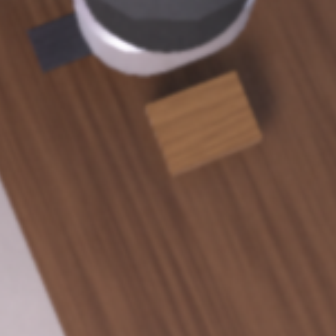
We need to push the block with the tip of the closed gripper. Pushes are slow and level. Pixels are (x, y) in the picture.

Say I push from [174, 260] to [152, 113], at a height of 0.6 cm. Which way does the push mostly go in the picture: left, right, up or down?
up

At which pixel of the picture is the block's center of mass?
[203, 124]

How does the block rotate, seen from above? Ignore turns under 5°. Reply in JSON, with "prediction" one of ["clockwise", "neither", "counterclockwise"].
{"prediction": "clockwise"}
